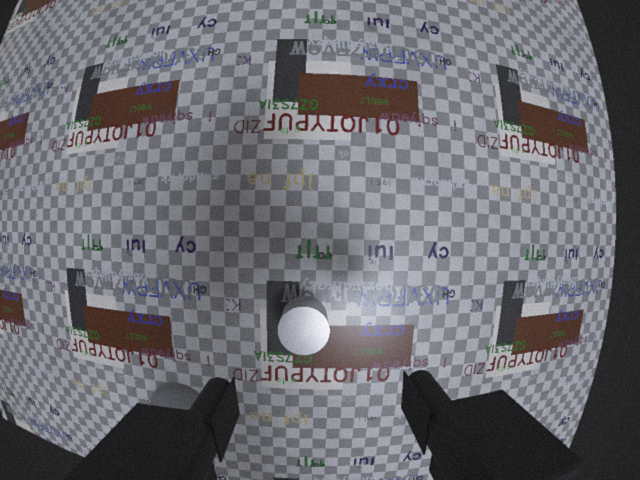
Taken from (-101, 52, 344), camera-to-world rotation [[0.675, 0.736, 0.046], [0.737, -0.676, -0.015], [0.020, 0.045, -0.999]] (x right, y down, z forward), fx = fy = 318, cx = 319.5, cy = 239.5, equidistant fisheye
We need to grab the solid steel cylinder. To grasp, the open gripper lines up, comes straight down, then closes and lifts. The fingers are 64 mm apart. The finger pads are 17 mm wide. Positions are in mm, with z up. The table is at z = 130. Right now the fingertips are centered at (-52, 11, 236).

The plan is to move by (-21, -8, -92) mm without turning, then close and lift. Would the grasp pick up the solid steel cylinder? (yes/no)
yes

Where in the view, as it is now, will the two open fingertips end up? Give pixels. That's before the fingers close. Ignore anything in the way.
(237, 310) and (334, 308)

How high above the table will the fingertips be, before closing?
13 mm

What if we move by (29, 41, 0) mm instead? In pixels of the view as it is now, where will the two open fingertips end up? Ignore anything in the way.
(366, 382) and (510, 361)

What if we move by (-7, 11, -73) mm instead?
(268, 315) and (375, 311)

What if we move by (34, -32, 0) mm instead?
(247, 477) and (389, 473)

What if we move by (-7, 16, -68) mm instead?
(273, 312) and (384, 308)
